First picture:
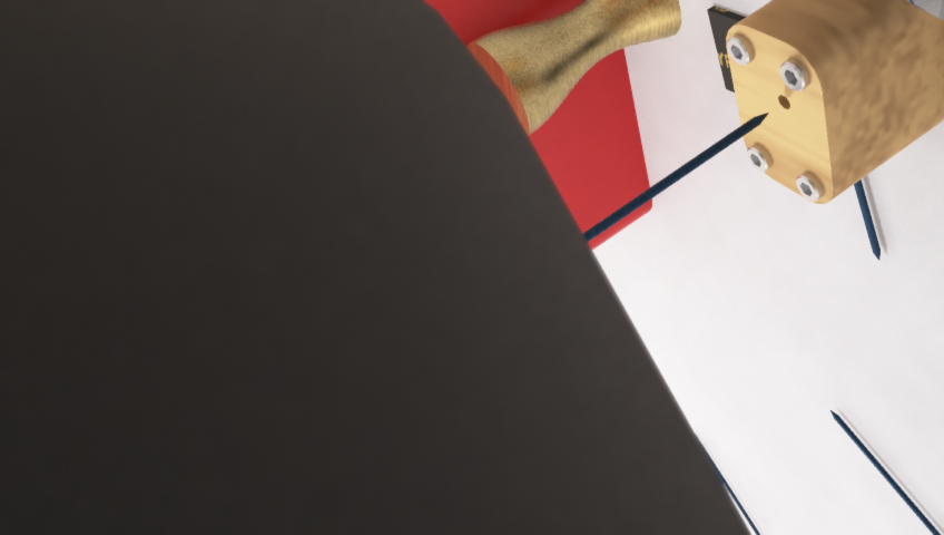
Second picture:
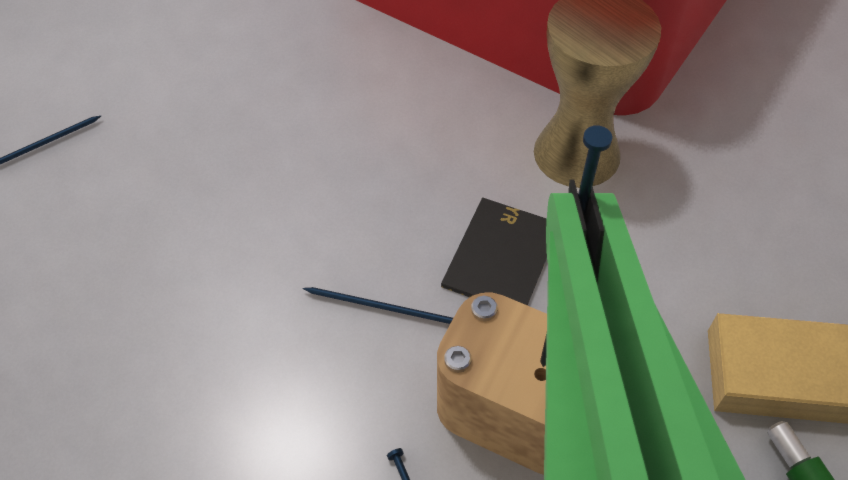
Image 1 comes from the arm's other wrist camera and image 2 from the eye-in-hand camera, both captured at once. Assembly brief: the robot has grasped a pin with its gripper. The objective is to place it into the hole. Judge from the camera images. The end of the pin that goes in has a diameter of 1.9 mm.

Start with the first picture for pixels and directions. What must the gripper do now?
It's lined up and straight, so guide it straight in.
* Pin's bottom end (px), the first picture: (768, 113)
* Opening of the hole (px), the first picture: (784, 102)
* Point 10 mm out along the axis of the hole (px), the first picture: (743, 130)
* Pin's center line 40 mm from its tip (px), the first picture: (599, 228)
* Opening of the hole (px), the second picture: (541, 374)
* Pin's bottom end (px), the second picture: (543, 366)
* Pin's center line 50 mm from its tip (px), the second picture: (573, 240)
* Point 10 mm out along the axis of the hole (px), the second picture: (546, 354)
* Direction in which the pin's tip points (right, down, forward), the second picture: [0.01, 0.55, 0.83]
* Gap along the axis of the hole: 3.9 mm
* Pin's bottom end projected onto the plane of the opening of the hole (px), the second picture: (541, 374)
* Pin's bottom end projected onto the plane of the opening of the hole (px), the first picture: (784, 102)
